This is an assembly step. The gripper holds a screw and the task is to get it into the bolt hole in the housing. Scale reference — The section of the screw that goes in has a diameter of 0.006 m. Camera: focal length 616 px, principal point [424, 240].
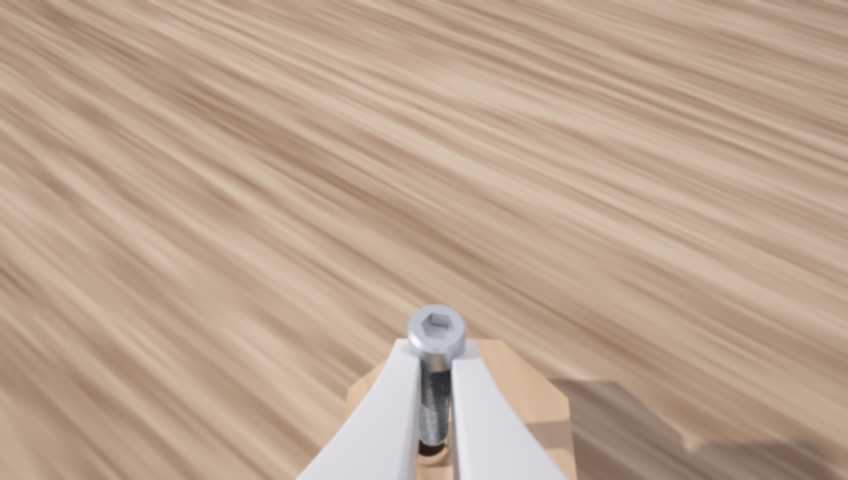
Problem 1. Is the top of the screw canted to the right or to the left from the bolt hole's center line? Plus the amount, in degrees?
1 degree right
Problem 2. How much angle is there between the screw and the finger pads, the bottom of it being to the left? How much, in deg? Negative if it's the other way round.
1
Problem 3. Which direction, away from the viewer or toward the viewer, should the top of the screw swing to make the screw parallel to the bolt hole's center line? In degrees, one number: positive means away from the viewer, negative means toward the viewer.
-2
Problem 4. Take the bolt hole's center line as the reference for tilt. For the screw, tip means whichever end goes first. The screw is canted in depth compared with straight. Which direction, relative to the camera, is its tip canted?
Toward the camera
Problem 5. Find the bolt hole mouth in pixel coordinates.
[428, 438]
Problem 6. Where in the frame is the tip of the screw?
[432, 432]
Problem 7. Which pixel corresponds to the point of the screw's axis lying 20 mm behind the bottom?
[435, 379]
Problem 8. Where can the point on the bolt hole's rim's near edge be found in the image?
[428, 456]
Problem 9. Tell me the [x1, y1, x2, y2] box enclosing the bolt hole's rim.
[409, 421, 446, 456]
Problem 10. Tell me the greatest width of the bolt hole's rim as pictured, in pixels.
37
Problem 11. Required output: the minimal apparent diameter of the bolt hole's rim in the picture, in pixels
36
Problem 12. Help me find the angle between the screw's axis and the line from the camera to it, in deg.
26
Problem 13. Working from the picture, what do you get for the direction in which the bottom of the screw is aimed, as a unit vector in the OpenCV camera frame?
[-0.01, 0.69, 0.73]
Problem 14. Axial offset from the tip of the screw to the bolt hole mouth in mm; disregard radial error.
3 mm
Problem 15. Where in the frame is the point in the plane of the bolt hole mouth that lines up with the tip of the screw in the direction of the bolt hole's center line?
[432, 438]
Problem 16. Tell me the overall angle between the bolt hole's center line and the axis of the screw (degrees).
2
